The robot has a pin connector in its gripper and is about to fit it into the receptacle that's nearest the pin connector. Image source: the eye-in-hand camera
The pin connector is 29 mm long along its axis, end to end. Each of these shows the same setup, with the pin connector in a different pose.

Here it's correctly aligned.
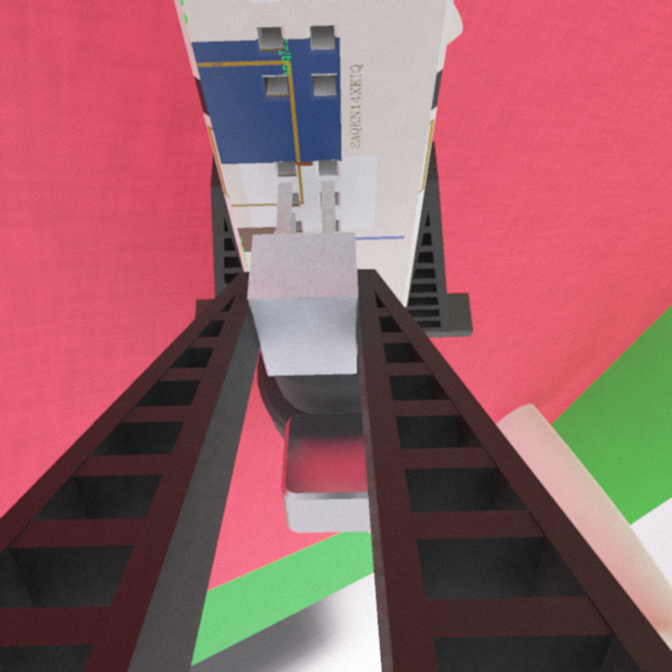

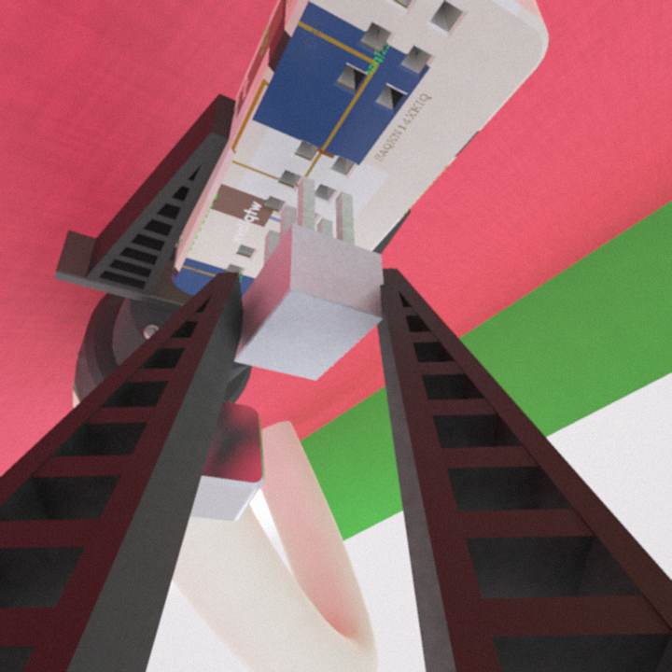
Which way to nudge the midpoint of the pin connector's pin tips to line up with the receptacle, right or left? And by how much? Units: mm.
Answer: Left, 0.1 mm
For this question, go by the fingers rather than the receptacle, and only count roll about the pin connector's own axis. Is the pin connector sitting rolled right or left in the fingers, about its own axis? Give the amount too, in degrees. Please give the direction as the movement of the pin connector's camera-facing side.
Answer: Right, 30°
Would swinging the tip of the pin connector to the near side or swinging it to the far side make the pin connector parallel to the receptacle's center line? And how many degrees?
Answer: 0°
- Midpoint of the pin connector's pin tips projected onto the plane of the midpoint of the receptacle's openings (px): [307, 186]
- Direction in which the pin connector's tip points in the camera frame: [-0.02, -0.85, 0.53]

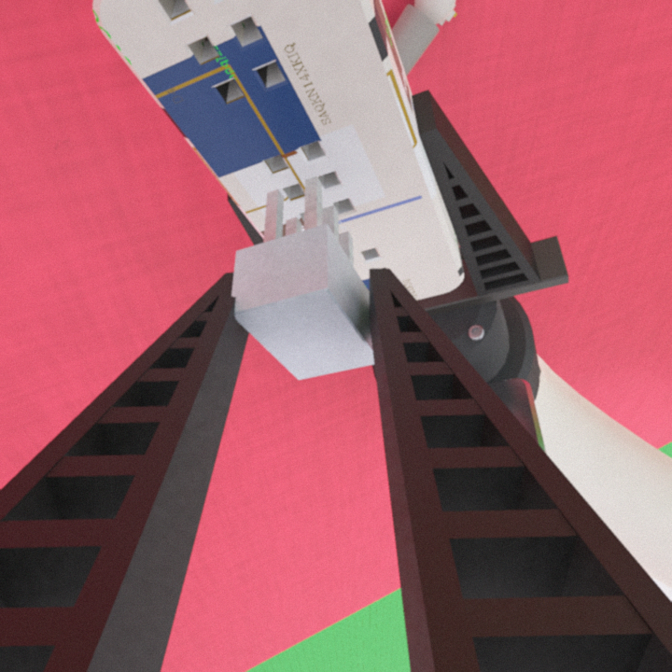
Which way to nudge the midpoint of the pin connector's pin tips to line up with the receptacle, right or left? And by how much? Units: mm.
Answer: Left, 0.1 mm
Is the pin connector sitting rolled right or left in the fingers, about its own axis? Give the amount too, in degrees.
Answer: Left, 21°
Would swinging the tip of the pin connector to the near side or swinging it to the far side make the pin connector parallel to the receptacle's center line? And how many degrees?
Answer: 0°
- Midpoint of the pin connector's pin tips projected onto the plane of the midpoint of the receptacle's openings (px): [312, 188]
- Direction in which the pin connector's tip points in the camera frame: [-0.02, -0.85, 0.53]

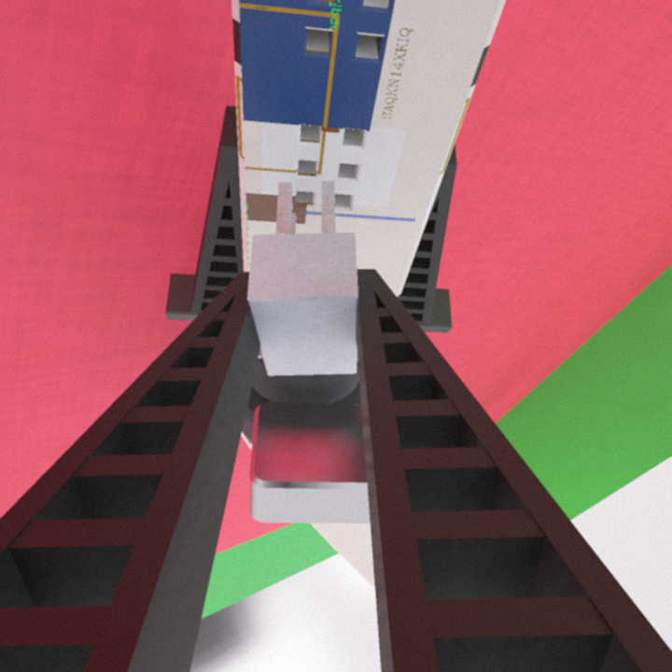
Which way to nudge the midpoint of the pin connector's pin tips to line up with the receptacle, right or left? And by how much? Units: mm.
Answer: Right, 3.6 mm
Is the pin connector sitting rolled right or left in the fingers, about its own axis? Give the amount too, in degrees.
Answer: 0°
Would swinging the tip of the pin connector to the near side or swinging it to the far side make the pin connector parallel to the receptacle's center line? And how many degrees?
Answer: 0°
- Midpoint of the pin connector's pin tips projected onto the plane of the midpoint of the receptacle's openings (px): [309, 195]
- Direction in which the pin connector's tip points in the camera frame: [-0.02, -0.85, 0.53]

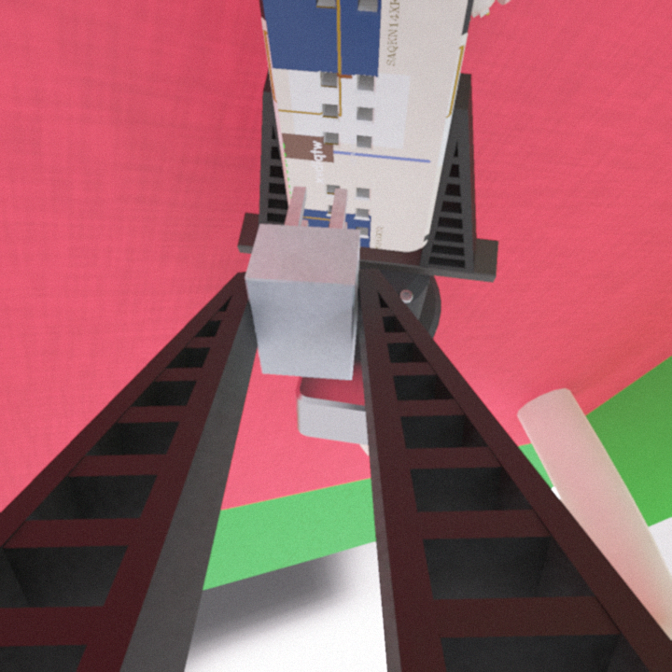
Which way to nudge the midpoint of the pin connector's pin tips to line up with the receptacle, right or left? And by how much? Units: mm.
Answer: Right, 0.1 mm
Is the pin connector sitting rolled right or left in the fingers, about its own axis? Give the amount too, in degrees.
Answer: Right, 1°
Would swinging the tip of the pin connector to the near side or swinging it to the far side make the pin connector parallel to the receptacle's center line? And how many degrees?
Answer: Near side, 12°
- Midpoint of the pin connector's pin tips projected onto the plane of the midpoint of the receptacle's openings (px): [345, 120]
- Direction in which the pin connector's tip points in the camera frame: [0.09, -0.76, 0.64]

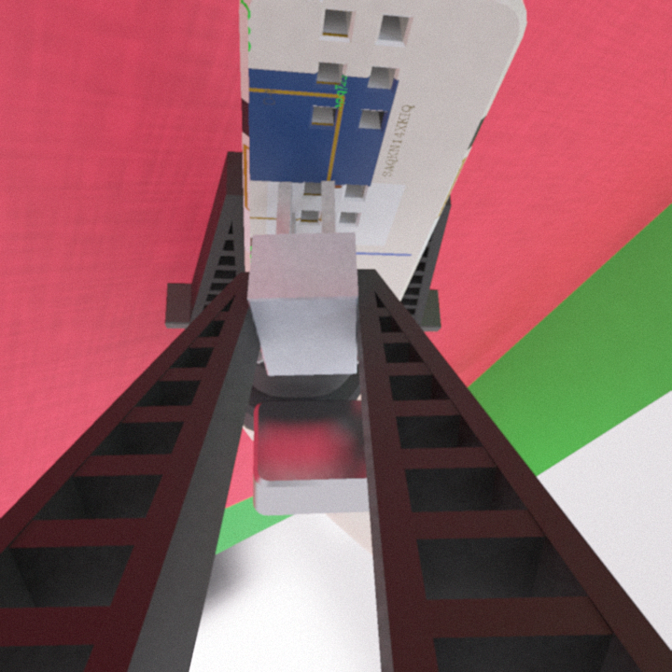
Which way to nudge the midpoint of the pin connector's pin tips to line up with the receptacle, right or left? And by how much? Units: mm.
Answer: Right, 4.0 mm
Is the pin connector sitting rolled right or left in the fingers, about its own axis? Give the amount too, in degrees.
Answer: 0°
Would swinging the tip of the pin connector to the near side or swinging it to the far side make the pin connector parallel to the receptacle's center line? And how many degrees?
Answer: Near side, 5°
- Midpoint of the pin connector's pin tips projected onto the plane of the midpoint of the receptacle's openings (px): [309, 212]
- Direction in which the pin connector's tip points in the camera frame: [-0.02, -0.85, 0.53]
